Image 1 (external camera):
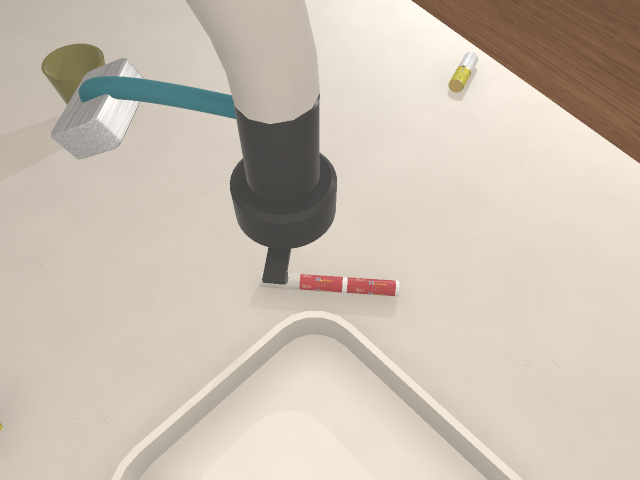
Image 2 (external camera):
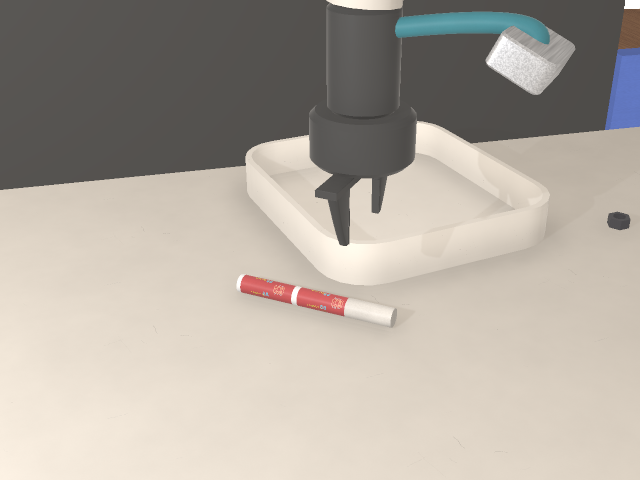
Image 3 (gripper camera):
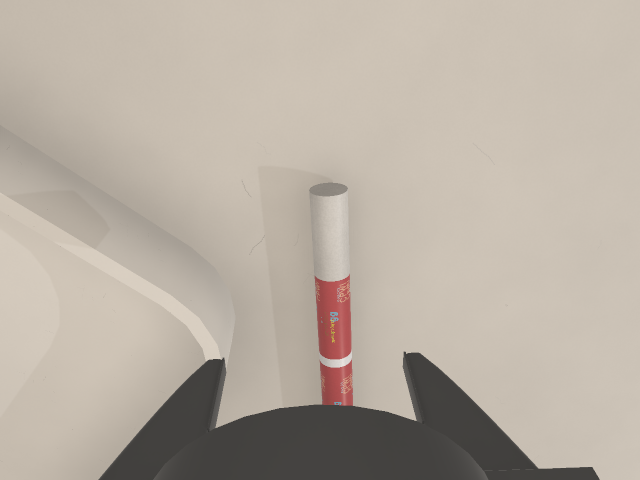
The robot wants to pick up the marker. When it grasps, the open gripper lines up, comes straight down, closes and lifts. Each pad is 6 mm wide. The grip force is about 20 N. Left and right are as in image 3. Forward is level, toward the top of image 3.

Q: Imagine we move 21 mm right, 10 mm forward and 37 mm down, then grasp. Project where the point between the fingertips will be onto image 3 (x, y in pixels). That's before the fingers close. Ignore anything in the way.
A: [367, 277]

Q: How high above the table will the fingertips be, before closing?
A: 42 mm

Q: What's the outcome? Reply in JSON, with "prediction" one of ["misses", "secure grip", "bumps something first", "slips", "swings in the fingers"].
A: {"prediction": "misses"}

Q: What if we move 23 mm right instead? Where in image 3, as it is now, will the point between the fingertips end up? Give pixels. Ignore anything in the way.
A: [384, 360]

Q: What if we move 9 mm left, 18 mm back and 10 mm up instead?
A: [286, 426]

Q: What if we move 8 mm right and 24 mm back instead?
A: [338, 416]

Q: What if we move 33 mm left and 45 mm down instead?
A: [231, 291]

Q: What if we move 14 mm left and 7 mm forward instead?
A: [271, 346]

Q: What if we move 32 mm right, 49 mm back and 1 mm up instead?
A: [403, 468]

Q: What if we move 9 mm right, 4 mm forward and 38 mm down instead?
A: [335, 291]

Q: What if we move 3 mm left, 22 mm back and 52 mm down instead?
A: [305, 325]
